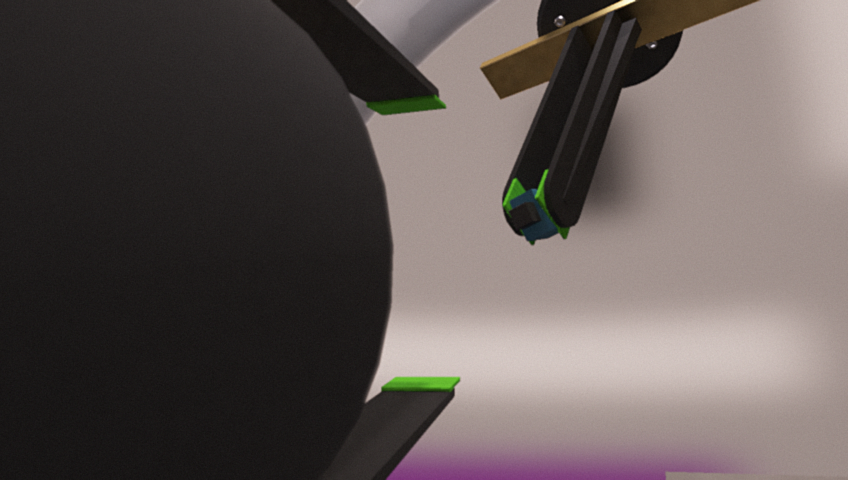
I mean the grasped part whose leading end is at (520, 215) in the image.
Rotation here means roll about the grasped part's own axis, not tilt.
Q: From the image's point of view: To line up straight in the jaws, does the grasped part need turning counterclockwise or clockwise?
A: clockwise

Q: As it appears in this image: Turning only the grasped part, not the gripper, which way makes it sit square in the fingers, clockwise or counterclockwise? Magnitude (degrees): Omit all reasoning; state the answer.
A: clockwise, 14°

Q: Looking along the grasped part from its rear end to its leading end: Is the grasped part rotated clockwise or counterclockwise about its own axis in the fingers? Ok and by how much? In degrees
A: clockwise, 14°
